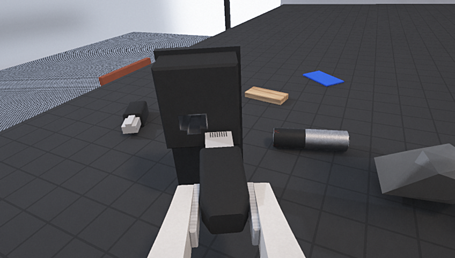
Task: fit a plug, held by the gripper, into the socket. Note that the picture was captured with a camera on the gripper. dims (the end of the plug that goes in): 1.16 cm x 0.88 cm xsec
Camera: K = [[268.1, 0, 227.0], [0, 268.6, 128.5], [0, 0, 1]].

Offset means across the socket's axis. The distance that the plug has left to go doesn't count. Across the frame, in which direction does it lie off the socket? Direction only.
right
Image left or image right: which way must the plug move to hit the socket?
Image left
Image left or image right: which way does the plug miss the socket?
Image right
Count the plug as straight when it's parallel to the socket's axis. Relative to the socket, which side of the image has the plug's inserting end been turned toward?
Left
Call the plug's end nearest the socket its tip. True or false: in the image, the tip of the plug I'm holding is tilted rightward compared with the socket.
False
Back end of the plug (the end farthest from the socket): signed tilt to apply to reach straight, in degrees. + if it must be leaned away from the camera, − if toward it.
-4°
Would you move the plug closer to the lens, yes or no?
Yes
